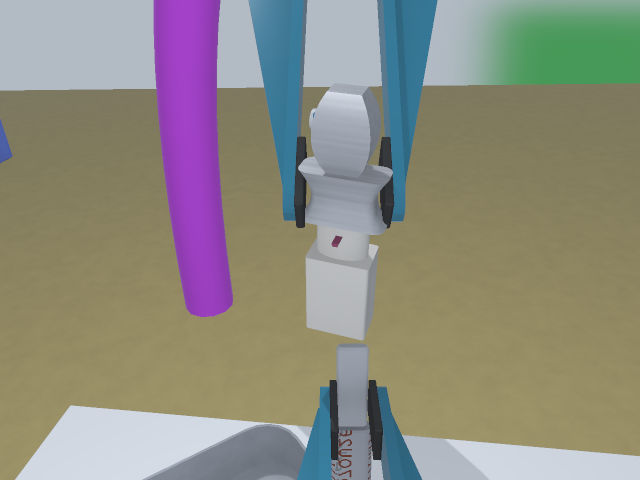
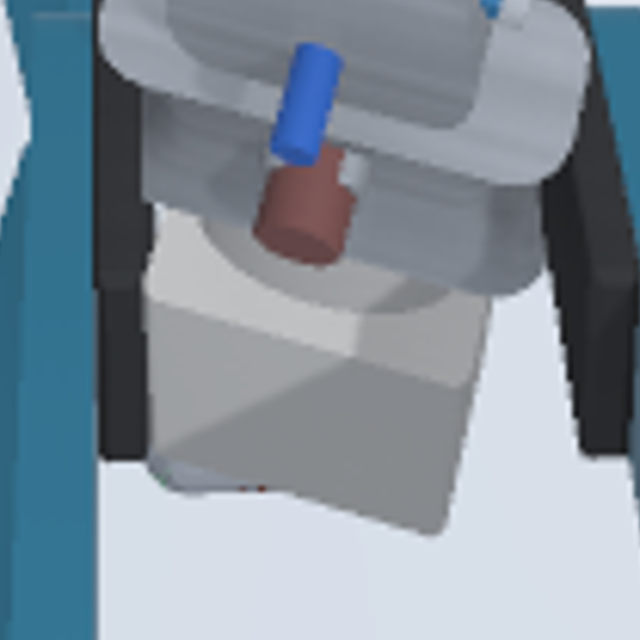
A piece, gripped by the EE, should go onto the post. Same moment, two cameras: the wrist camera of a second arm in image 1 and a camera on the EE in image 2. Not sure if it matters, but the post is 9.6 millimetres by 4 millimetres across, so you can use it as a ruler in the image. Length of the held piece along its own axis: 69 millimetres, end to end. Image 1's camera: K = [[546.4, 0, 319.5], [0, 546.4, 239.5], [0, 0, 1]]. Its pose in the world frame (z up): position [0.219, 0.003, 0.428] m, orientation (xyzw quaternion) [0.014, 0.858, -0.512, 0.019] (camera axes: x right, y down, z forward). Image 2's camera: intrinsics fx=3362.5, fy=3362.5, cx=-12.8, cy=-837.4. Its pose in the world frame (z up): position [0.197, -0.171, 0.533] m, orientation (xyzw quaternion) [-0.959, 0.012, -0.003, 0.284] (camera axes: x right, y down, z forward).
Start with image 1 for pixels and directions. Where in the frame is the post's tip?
(352, 345)
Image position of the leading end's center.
(340, 321)
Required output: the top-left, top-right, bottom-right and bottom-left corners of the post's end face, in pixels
(338, 343), (366, 343), (366, 347), (339, 347)
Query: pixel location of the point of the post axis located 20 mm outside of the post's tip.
(353, 282)
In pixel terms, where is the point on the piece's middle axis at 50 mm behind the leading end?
(345, 165)
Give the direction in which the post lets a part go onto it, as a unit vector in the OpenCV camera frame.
[0.00, 0.97, 0.24]
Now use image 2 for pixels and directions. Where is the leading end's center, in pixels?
(318, 399)
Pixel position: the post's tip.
(247, 452)
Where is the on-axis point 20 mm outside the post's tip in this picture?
(259, 468)
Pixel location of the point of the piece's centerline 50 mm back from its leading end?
(342, 31)
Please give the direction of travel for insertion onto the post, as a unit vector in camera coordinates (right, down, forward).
[0.04, 0.32, 0.95]
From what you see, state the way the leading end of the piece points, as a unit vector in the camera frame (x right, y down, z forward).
[0.05, 0.63, 0.78]
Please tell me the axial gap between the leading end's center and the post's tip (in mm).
9.0 mm
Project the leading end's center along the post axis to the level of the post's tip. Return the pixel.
(310, 395)
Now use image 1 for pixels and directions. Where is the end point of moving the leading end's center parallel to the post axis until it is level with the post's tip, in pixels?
(339, 350)
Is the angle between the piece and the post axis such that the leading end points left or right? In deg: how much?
left, 1.3°
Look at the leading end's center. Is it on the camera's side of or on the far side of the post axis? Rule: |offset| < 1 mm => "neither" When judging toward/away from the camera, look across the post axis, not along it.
camera's side
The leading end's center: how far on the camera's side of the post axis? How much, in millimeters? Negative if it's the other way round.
3.3
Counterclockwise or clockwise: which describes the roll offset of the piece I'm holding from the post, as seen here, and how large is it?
Clockwise, 18.4°.
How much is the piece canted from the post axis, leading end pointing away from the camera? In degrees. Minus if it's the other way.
20.1
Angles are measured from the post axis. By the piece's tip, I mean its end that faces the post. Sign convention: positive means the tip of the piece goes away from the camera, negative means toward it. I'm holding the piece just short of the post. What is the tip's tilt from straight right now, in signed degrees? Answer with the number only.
20.1
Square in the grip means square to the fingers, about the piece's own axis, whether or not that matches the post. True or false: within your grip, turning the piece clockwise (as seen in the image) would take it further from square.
True
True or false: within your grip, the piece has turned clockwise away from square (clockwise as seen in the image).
True
